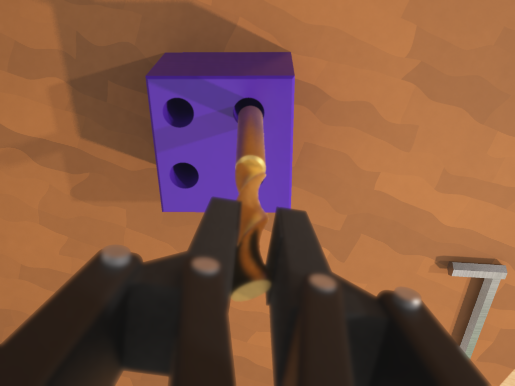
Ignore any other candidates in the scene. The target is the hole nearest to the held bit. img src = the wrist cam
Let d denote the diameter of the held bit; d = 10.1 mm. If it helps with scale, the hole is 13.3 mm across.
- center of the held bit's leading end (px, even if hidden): (250, 116)
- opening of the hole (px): (248, 112)
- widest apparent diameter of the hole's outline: 31 px
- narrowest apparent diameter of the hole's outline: 30 px
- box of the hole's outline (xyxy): [233, 97, 264, 127]
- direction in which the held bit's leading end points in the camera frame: [-0.01, -0.51, 0.86]
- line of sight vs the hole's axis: 20 degrees
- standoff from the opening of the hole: 4.1 mm
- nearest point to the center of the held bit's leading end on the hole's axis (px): (248, 116)
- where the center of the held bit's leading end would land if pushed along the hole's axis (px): (250, 113)

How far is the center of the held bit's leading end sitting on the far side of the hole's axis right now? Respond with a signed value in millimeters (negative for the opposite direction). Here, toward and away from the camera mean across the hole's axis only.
0.0

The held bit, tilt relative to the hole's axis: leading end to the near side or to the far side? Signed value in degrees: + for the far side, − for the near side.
-2

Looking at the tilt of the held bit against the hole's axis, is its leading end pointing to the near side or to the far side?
near side
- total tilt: 3 degrees
